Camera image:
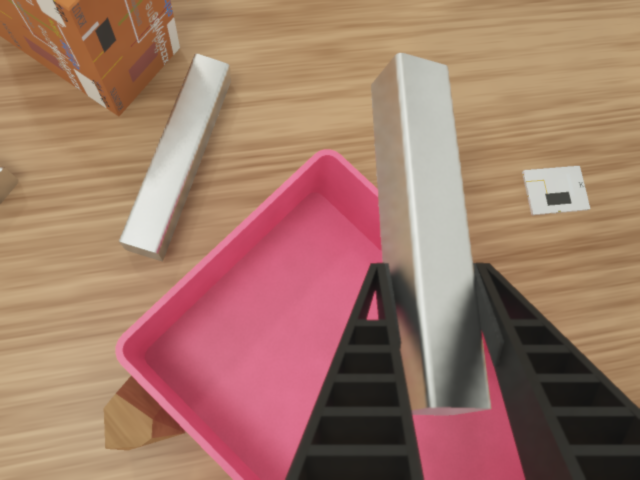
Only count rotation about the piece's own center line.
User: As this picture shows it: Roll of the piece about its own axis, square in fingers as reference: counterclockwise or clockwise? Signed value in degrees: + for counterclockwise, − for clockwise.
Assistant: -23

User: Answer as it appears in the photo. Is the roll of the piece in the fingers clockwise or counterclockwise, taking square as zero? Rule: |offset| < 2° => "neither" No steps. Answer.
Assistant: Clockwise
